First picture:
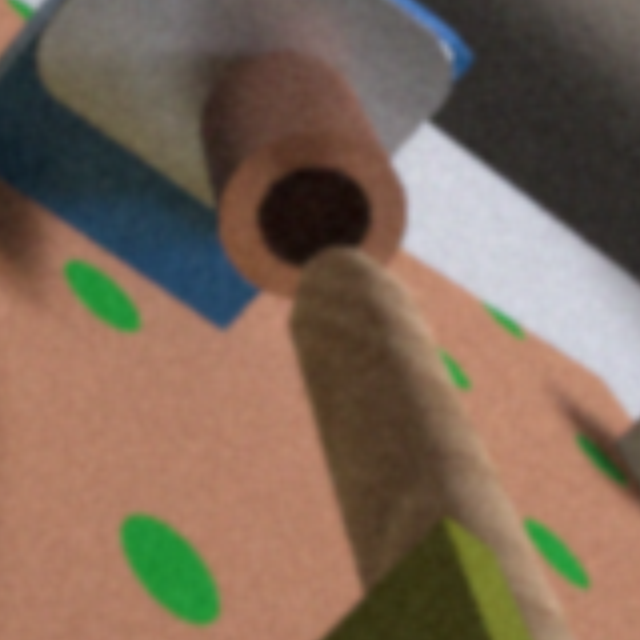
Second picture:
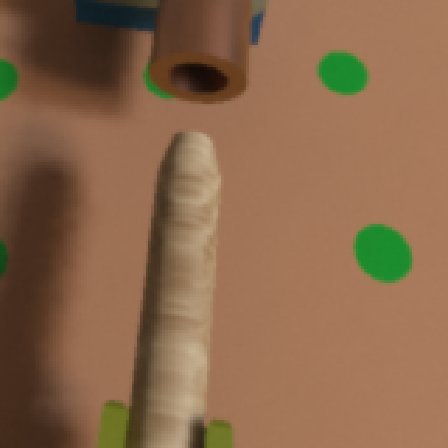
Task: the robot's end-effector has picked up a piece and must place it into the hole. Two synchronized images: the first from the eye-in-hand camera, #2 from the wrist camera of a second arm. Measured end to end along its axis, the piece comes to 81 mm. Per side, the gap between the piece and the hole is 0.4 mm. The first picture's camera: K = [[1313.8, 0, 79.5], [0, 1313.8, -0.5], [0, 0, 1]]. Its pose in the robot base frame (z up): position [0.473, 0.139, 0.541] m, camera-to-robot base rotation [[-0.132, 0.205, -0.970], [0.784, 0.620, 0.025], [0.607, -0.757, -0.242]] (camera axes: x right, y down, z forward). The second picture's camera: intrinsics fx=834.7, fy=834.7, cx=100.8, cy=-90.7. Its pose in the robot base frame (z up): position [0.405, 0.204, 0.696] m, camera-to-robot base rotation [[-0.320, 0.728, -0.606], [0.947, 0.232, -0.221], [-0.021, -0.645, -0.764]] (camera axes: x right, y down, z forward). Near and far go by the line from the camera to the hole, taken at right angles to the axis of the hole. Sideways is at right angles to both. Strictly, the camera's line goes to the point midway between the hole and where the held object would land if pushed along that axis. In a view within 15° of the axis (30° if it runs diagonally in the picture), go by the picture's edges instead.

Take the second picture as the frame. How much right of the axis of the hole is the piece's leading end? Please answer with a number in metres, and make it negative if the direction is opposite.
0.000
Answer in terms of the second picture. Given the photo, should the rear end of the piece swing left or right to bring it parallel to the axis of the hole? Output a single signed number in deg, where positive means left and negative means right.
0
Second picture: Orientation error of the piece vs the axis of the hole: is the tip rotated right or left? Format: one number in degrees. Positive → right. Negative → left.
0
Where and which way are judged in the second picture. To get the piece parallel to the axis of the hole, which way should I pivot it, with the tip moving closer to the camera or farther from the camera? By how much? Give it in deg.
0 degrees
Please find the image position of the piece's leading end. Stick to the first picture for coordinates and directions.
(338, 282)
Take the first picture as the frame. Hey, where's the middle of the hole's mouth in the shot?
(313, 218)
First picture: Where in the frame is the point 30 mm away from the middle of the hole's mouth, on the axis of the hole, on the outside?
(355, 332)
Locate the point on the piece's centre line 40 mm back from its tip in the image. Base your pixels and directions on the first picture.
(413, 482)
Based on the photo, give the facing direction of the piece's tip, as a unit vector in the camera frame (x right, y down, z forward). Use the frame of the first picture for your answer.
[0.00, -0.31, 0.95]
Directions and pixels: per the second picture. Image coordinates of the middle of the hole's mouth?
(197, 78)
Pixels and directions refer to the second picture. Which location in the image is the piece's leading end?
(192, 140)
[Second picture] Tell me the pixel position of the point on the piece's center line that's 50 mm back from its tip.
(172, 351)
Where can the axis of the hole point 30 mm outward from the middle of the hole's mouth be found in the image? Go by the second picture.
(187, 184)
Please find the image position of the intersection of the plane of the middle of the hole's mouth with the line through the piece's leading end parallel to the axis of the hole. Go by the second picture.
(198, 78)
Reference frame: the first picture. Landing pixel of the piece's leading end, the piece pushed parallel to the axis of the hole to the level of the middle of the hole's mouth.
(314, 218)
